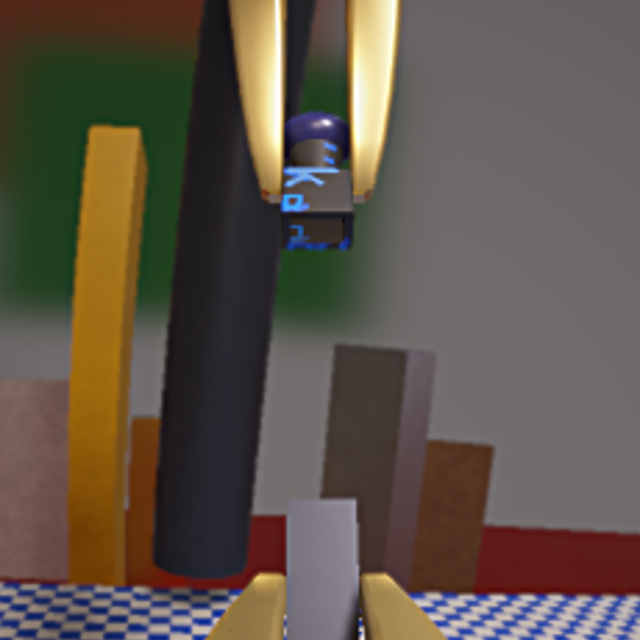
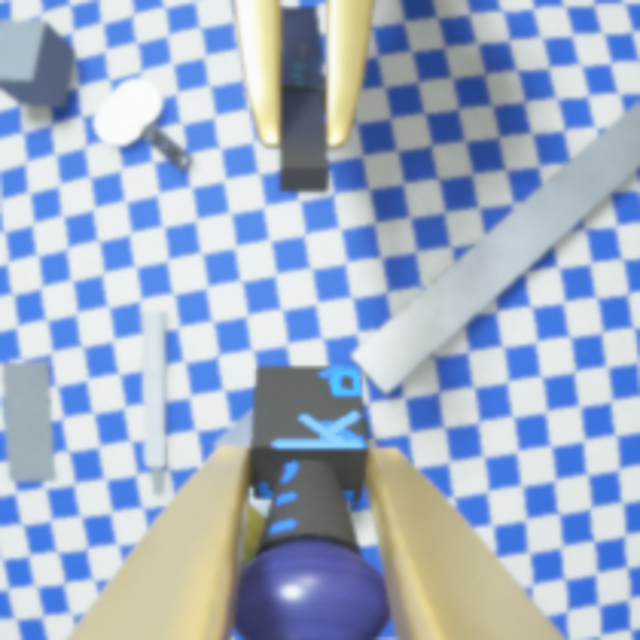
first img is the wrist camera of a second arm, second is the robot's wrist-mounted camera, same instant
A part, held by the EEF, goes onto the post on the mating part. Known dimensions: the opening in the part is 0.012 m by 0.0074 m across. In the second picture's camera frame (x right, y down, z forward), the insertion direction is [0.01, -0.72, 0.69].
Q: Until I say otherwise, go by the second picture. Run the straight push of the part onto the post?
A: Yes. It's lined up and straight, so push it straight on.
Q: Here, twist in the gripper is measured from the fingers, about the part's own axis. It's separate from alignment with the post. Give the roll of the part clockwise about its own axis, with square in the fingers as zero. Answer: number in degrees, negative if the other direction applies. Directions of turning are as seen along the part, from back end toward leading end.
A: 0
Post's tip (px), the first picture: (321, 508)
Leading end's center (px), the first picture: (317, 231)
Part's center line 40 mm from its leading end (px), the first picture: (315, 137)
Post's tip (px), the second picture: (303, 180)
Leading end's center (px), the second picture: (307, 392)
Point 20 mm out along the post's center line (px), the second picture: (304, 225)
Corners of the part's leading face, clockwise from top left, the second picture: (254, 364), (361, 365), (356, 418), (256, 417)
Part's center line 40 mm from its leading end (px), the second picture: (309, 620)
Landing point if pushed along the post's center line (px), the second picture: (303, 180)
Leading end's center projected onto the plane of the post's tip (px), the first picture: (321, 508)
